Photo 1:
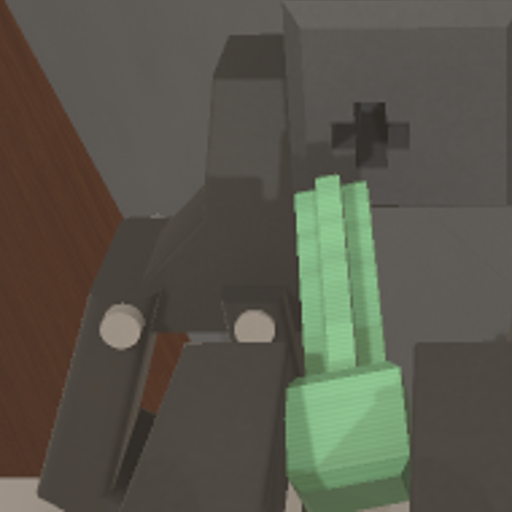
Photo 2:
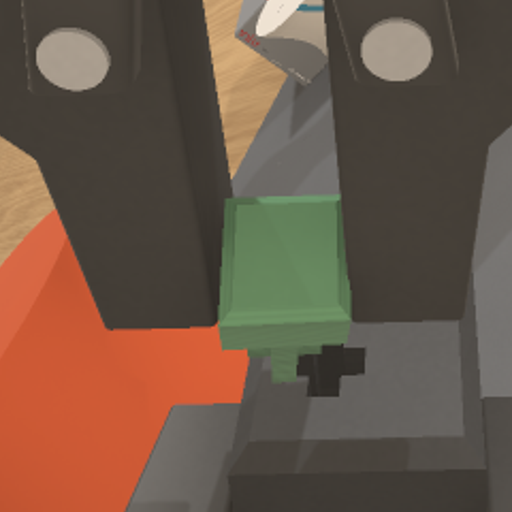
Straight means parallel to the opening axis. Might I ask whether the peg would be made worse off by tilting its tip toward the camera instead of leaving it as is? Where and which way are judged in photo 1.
Yes
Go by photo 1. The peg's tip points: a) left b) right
a
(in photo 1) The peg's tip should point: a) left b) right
b
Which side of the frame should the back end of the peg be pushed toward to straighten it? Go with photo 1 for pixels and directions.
Left
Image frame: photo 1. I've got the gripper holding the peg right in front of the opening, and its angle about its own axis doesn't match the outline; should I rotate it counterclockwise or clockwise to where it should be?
Rotate it 6° clockwise.
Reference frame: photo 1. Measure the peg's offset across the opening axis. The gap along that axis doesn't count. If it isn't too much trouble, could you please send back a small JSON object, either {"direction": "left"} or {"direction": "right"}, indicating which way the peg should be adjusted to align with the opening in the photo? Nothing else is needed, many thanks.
{"direction": "right"}
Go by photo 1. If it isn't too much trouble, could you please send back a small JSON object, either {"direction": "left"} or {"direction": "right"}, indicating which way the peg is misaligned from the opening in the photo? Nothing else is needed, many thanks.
{"direction": "left"}
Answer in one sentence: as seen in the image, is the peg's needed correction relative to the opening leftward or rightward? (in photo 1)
Its needed correction is rightward.
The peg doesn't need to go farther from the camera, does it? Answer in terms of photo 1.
No, it doesn't.
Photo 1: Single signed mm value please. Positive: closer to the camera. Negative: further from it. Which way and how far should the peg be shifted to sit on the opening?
2.6
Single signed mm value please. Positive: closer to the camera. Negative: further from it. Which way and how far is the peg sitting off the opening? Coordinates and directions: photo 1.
-2.6
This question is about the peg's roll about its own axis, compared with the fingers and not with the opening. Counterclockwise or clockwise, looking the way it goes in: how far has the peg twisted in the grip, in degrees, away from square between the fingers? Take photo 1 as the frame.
counterclockwise, 4 degrees
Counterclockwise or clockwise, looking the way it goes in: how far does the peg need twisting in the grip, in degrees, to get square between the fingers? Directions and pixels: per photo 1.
clockwise, 4 degrees
